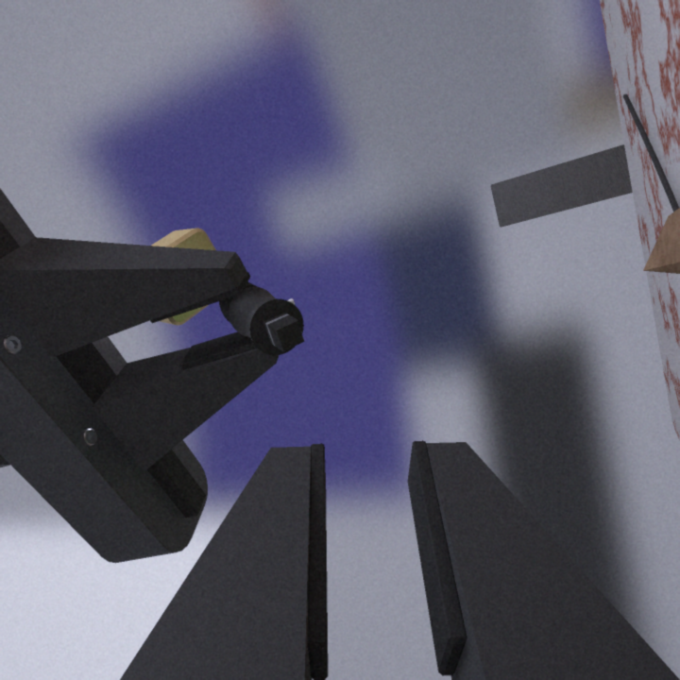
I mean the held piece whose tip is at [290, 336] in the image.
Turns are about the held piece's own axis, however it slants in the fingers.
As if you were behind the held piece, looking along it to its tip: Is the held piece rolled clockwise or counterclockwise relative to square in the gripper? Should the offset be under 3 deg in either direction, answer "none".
counterclockwise
